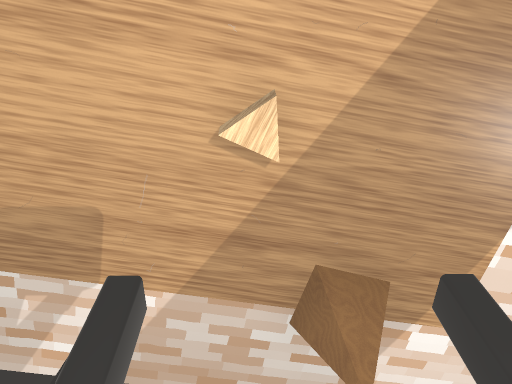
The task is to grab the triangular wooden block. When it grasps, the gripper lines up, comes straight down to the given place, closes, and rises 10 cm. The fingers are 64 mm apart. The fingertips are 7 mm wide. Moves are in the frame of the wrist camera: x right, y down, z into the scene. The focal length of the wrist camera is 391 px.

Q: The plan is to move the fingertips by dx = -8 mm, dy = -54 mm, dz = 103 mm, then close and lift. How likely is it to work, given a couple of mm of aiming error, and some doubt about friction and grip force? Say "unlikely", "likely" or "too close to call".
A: too close to call
